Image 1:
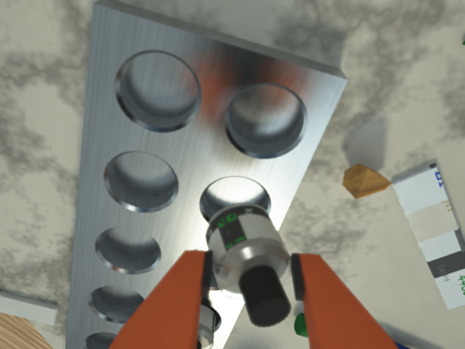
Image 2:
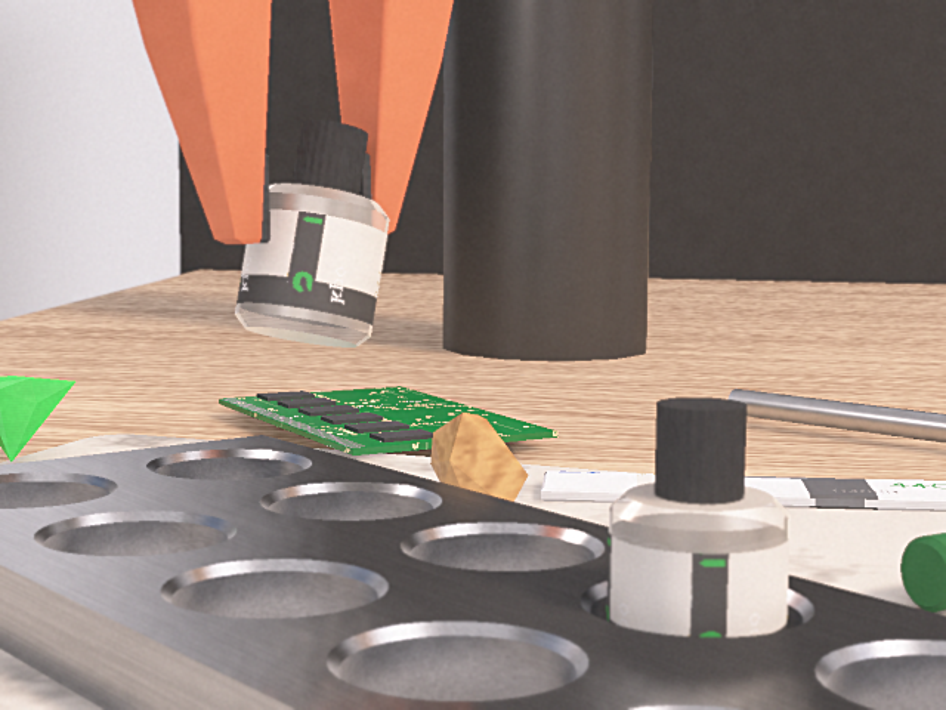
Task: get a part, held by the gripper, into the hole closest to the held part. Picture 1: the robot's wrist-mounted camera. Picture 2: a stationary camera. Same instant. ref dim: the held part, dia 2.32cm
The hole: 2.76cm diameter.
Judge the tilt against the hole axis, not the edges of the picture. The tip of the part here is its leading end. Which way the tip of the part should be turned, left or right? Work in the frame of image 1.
It should be turned to the right.
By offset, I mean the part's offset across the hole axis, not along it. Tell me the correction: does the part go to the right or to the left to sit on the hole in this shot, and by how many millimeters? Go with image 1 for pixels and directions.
To the left, 0.7 millimeters
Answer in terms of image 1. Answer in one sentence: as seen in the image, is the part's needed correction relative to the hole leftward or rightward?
Its needed correction is leftward.
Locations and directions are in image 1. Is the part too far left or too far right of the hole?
right
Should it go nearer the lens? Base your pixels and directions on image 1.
No
